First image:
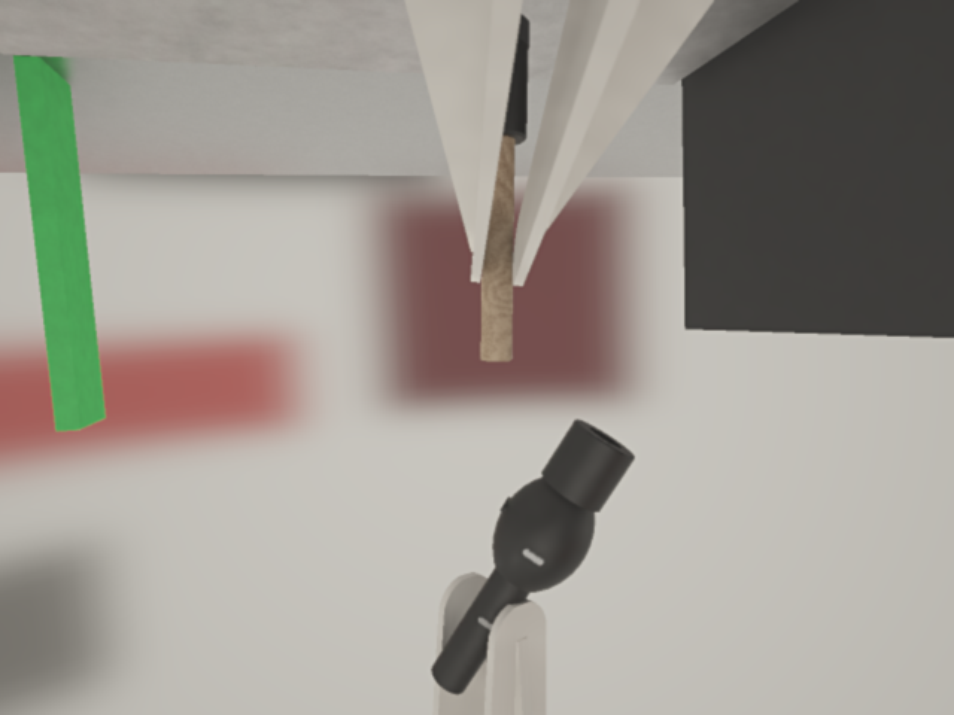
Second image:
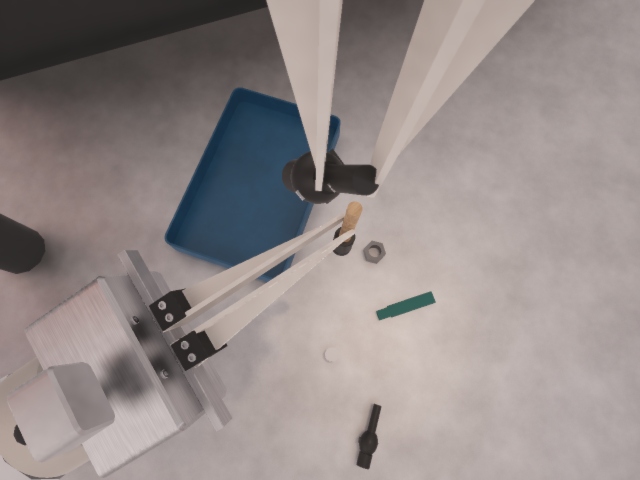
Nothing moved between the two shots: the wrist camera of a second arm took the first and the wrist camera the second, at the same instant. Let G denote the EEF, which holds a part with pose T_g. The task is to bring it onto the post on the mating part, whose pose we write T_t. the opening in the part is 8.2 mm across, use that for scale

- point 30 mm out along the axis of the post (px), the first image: (494, 478)
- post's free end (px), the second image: (354, 208)
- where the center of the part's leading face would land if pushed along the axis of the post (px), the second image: (298, 188)
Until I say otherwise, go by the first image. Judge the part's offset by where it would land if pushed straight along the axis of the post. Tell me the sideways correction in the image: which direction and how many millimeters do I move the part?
Left, 25.8 mm
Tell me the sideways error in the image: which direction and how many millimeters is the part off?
Right, 25.8 mm
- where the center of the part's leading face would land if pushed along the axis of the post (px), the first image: (607, 367)
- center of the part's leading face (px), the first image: (605, 437)
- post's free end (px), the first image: (496, 360)
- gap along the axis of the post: 15.6 mm
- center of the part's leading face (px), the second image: (297, 176)
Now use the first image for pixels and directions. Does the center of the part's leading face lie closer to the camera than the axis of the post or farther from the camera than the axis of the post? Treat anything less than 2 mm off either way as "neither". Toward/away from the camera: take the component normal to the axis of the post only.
closer
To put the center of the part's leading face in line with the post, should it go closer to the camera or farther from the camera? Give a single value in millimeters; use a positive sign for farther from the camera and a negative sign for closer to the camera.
15.0
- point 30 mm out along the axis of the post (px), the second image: (363, 185)
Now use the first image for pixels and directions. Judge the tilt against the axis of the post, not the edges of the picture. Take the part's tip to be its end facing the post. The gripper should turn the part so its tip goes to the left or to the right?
So the tip goes to the left.
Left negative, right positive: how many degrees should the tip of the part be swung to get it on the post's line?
-30°
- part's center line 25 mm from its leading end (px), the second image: (316, 177)
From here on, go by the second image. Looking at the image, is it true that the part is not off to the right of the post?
Yes
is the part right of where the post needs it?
no
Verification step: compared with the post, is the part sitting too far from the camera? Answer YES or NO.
YES
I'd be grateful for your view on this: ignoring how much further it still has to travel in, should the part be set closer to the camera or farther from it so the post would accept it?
closer
